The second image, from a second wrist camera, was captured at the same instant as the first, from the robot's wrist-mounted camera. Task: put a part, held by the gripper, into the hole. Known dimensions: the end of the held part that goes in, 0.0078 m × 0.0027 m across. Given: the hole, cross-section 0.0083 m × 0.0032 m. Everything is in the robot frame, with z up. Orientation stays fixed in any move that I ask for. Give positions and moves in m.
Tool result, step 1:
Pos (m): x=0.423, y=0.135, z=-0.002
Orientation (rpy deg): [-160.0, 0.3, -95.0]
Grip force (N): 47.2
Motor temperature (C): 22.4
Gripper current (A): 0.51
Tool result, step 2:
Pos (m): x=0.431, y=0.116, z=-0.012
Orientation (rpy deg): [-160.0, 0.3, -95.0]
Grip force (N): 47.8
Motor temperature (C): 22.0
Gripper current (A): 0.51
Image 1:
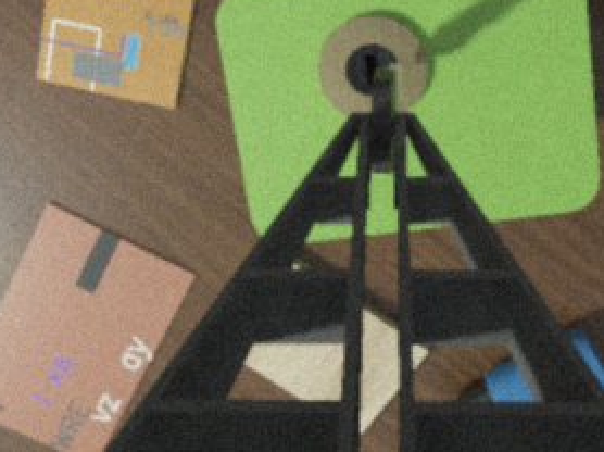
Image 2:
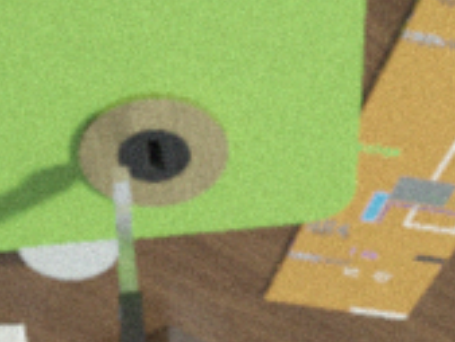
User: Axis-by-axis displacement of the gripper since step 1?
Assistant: x=0.008, y=-0.019, z=-0.010
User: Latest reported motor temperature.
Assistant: 22.0 C
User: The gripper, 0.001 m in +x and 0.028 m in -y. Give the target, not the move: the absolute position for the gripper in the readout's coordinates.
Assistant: x=0.432, y=0.088, z=-0.012
